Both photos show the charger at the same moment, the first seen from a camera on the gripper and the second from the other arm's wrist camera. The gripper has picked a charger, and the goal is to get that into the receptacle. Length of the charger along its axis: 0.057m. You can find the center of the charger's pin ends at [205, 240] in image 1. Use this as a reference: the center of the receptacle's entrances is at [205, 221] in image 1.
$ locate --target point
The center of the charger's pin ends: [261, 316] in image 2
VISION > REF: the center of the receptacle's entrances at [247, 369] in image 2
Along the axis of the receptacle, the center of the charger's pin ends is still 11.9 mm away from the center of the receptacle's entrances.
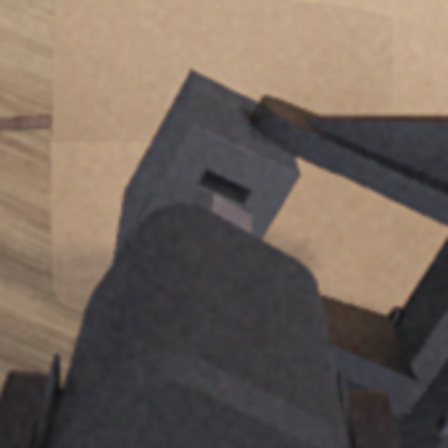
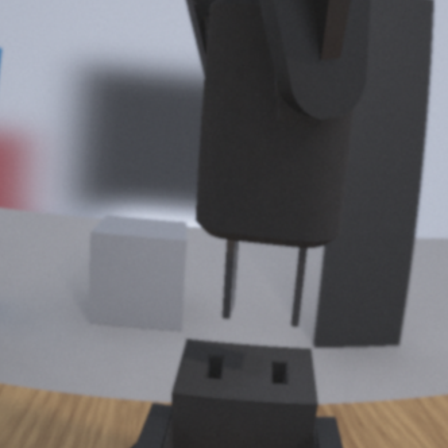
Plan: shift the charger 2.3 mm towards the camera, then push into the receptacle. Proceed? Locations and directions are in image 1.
No. That move goes the wrong way. Tilt the charger's rear end 2 degrees right, pivoting on its leading end. Turn it 5 degrees counterclockwise, as seen from its rear end. Move the charger 2.3 mm away from the camera. Then slide it straight in.
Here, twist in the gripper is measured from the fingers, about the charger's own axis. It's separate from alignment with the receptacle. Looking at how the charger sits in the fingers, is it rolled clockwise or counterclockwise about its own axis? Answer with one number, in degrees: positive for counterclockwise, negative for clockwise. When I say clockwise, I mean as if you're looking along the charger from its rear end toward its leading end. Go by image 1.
-29
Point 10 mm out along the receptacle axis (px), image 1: [206, 249]
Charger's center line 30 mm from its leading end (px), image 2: [275, 161]
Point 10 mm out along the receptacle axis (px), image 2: [250, 327]
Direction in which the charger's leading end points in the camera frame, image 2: [-0.09, 0.99, 0.15]
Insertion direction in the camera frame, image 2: [-0.09, 0.98, 0.19]
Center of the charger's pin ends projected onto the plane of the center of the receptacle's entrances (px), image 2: [257, 366]
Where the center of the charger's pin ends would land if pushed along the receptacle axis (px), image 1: [204, 207]
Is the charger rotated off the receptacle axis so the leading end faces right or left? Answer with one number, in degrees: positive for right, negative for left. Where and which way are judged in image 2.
0
